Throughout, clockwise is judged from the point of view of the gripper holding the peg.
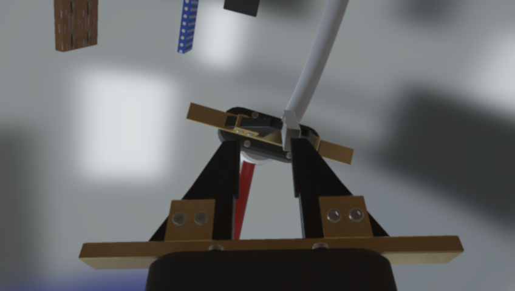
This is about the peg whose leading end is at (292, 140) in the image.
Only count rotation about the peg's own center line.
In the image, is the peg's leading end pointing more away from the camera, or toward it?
toward
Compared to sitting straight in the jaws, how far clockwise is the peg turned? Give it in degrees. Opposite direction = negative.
11
